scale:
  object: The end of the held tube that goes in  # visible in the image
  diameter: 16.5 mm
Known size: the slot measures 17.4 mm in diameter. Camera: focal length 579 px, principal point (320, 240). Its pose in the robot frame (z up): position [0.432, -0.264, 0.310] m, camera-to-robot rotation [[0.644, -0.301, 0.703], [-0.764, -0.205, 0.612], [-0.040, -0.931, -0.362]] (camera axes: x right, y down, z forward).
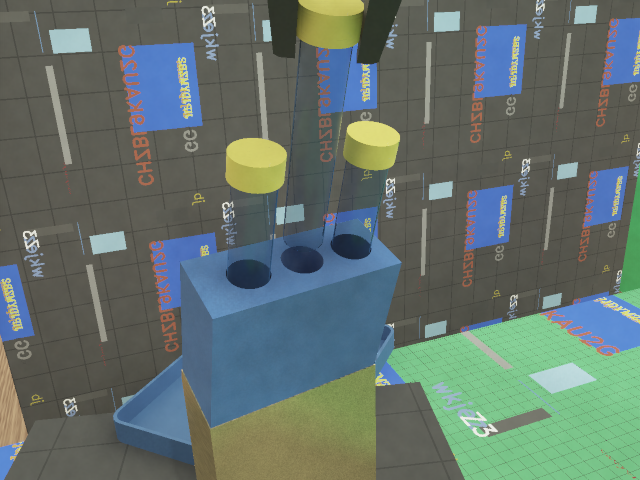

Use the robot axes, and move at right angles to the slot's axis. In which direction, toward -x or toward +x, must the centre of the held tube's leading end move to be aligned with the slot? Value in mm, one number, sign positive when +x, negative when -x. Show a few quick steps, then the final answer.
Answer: Move to the right ≈ 0.8 mm, along [0.62, -0.77, -0.18]
Move away from the viewer ≈ -6.2 mm, along [0.78, 0.57, 0.26]
x: 0.8 × 0.62 + -6.2 × 0.78 = -4.3 mm
=> -4.3
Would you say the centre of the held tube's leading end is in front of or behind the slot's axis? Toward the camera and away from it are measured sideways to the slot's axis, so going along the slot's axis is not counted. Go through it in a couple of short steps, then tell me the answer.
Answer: Tip at (302, 239), slot at (302, 259)
Gap along the axis ≈ 5.5 mm
Pushed straight in, it lands at (301, 249)
Its miss has a component of 9.5 px away from the viewer
Scale that way ≈ 1.53 px/mm
Offset = 9.5 / 1.53 = 6.2 mm
=> behind
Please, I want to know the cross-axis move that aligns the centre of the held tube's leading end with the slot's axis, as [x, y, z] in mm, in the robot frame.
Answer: [-4.3, -4.2, -1.8]
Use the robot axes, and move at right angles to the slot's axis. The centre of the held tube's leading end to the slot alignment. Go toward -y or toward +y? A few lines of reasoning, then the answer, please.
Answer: Move to the right ≈ 0.8 mm, along [0.62, -0.77, -0.18]
Move away from the viewer ≈ -6.2 mm, along [0.78, 0.57, 0.26]
y: 0.8 × -0.77 + -6.2 × 0.57 = -4.2 mm
=> -y
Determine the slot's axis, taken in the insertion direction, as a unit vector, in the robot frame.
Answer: [0.10, 0.30, -0.95]
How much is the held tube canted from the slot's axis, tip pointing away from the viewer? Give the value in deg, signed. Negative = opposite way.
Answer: 5
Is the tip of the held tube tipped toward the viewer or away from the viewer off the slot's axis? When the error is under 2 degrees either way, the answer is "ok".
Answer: away
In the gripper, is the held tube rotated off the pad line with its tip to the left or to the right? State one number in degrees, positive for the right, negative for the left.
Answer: -1
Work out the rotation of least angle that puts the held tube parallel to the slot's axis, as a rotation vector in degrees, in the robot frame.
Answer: [-3, 5, 1]
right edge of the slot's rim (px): (323, 262)
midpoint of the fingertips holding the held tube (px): (325, 57)
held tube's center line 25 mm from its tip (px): (308, 190)
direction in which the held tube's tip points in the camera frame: [-0.11, 0.73, 0.67]
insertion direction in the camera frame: [-0.12, 0.79, 0.60]
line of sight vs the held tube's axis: 48 degrees
